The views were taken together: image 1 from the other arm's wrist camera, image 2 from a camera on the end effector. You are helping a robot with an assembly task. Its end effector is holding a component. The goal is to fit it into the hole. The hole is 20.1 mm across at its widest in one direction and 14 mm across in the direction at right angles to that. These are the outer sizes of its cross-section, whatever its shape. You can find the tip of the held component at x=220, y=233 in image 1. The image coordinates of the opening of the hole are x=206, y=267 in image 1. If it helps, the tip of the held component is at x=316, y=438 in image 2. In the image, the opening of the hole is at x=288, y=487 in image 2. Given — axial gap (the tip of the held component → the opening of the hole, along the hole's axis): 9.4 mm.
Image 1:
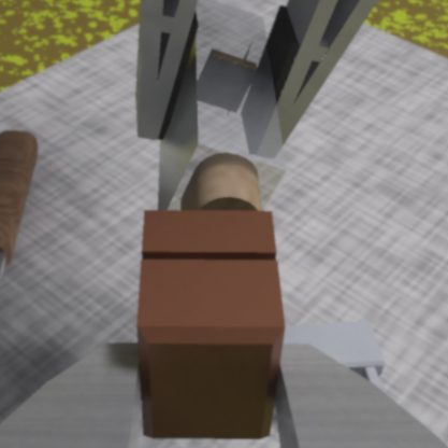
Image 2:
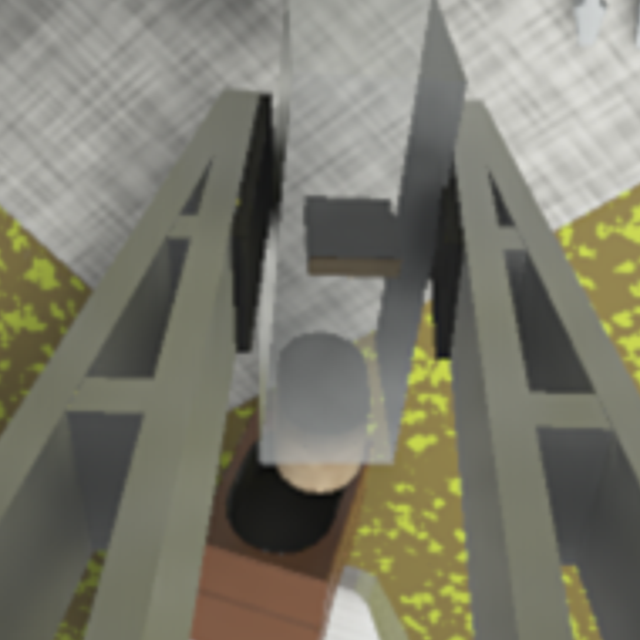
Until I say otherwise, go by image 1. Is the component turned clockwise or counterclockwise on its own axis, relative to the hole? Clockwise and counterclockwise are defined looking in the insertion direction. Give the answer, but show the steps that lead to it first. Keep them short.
Across its tip, its midline runs from x=190, y=225 to x=250, y=242
Matched to the hole, that would run from x=188, y=233 to x=253, y=233
So it's rolled about 20° counterclockwise
Answer: Counterclockwise
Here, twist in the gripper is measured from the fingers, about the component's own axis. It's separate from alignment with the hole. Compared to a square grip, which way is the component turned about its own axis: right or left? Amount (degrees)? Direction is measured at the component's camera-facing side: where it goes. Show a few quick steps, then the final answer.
Across its tip, its midline runs from x=190, y=225 to x=250, y=242
Square in the fingers, that would run from x=189, y=228 to x=252, y=239
So it's rolled about 6° right
Answer: Right, 6°
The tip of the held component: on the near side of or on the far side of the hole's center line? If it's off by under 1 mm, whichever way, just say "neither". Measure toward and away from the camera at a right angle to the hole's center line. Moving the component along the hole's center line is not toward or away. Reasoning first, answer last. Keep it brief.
Image 1: tip at x=220, y=233, hole at x=206, y=267
Image 2: tip at x=316, y=438, hole at x=288, y=487
Let g be the gap along the axis, d the offset away from image 1's camera, and s the offset to the right in image 1
s ≈ 2.6 mm
In image 1 it looks 5.6 mm out along the axis: 0.71 g - 0.7 d + 0.01 s = 5.6
In image 2 it looks 6.5 mm out along the axis: 0.62 g + 0.76 d - 0.21 s = 6.5
Solving: g = 9.4 mm, d = 1.6 mm
Answer: Far side
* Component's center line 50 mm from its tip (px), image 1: x=212, y=73
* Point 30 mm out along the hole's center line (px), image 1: x=203, y=152
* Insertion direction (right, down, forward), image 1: [0.00, 0.68, -0.73]
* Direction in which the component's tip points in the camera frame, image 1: [0.00, 0.69, -0.72]
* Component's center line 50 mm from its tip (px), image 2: x=357, y=120
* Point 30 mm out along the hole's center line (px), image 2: x=308, y=327
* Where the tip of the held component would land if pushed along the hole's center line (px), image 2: x=310, y=484
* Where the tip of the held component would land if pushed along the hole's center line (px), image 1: x=222, y=274
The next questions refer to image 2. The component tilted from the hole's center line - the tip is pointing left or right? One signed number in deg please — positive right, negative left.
0
